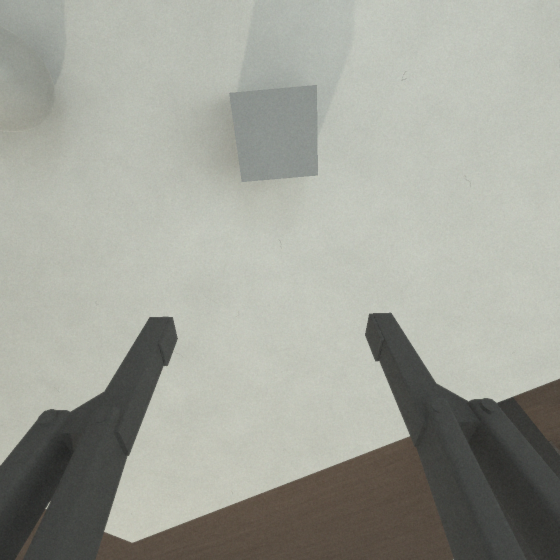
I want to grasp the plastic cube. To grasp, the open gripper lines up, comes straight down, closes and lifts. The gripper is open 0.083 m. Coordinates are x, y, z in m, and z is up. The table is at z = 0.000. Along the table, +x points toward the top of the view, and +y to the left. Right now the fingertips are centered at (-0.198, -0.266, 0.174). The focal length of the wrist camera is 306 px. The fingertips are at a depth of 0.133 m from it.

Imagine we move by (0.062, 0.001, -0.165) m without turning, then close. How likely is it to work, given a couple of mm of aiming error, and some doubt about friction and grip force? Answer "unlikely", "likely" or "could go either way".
likely
